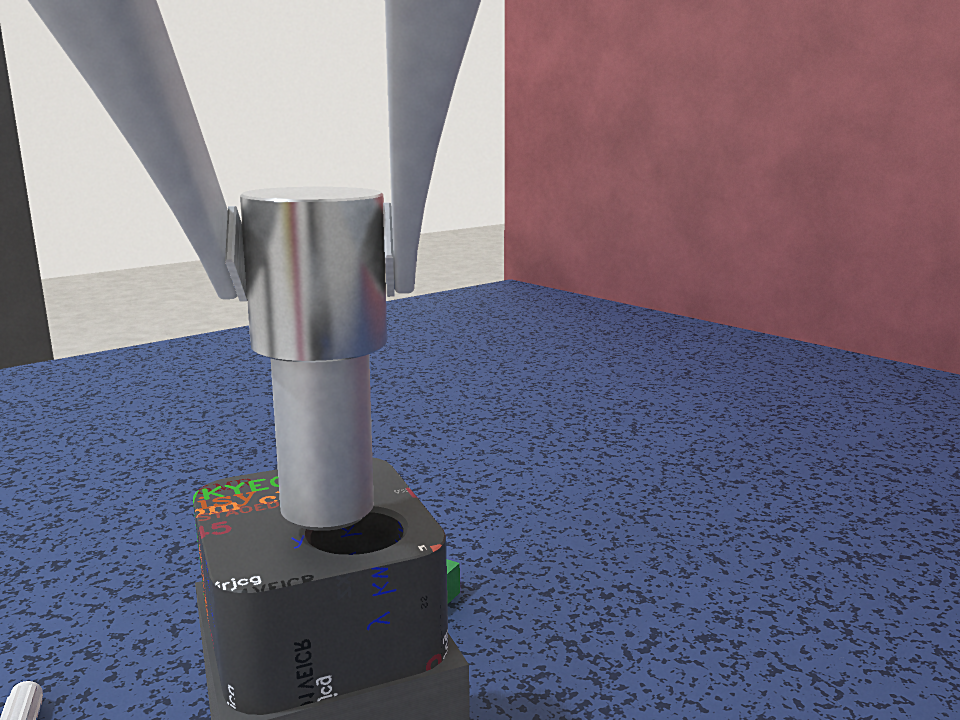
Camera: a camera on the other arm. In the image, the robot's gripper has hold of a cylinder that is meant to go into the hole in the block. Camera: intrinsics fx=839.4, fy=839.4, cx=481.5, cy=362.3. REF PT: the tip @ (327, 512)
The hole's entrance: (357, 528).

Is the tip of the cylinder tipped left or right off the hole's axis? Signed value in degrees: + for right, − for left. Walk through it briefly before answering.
Tip at (327, 512)
50 mm back along its center line: (319, 326)
If it were straight, that would be at (315, 326)
The difference has a component of 3.3 px right
At about 4.18 px/mm, that's 3.3 / 4.18 = 0.8 mm
Its rear end leans asin(0.8 / 50) = 1° that way, so its tip points left
Answer: -1
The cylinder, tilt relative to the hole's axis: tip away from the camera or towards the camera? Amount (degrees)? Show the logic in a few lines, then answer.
Tip at (327, 512)
50 mm back along its center line: (319, 326)
If it were straight, that would be at (315, 326)
The difference has a component of 0.0 px towards the camera
At about 0.99 px/mm, that's 0.0 / 0.99 = 0.0 mm
Its rear end leans asin(0.0 / 50) = 0° that way
Answer: 0 degrees
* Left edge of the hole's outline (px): (310, 533)
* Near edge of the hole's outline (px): (359, 551)
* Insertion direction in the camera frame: [0.01, 0.96, 0.29]
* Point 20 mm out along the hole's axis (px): (353, 458)
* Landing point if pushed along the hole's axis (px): (329, 530)
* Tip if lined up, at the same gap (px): (356, 511)
